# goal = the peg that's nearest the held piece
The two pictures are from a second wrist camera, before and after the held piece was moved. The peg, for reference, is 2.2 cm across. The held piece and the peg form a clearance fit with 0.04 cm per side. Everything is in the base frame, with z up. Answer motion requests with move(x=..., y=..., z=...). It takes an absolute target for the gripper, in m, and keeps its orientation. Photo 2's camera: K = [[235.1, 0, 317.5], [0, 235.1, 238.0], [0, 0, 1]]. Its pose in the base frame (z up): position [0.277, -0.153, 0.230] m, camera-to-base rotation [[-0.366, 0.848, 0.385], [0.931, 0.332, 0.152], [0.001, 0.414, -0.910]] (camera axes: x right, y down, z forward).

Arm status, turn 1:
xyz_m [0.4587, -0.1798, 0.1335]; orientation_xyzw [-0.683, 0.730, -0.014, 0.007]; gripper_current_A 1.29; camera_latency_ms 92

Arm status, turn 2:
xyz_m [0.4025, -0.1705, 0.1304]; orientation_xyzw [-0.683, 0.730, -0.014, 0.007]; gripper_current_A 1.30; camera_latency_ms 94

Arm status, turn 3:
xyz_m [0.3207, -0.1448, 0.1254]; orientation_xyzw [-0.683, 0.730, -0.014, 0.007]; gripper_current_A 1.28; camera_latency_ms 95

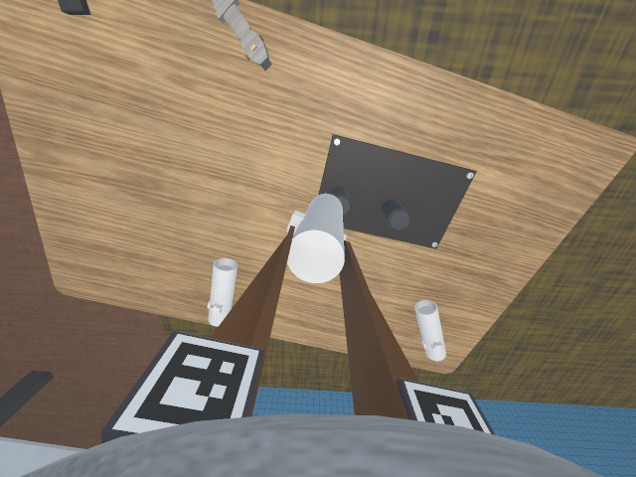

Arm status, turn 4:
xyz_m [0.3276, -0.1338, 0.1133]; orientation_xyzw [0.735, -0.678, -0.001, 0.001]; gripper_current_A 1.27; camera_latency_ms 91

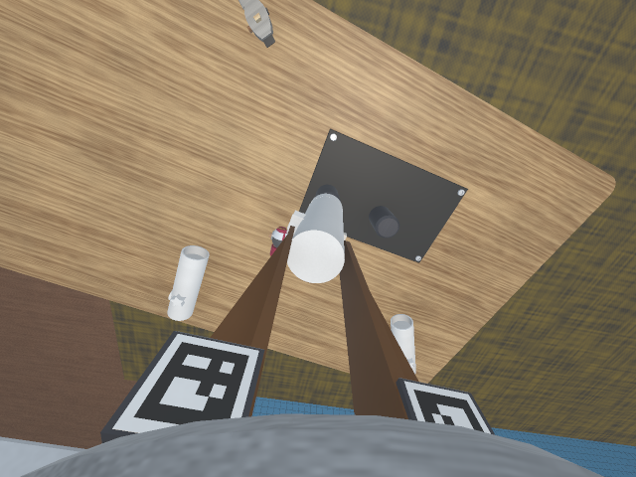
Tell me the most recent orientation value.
[0.735, -0.678, -0.001, 0.001]
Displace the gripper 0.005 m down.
move(x=0.3276, y=-0.1338, z=0.1083)
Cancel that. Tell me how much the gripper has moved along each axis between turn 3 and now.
[0.0069, 0.0110, -0.0121]
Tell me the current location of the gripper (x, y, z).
[0.3276, -0.1338, 0.1133]
